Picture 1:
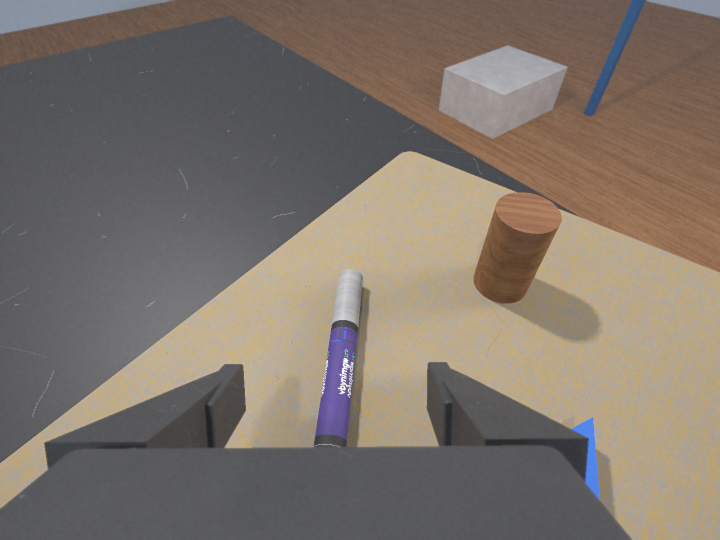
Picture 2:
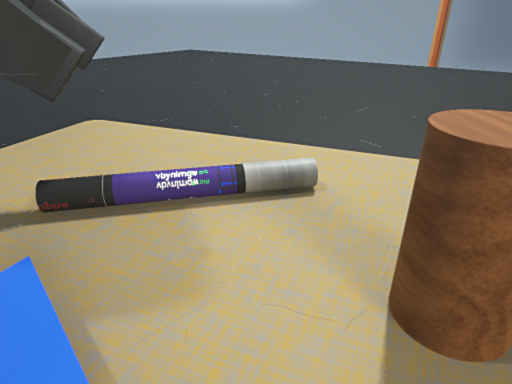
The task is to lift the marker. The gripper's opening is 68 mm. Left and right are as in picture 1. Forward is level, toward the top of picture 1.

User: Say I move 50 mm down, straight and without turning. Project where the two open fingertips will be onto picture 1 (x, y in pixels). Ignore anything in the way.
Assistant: (269, 434) and (414, 433)

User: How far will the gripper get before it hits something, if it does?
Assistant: All the way

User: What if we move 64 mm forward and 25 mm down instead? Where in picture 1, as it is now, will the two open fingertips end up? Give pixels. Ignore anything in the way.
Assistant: (279, 294) and (407, 292)
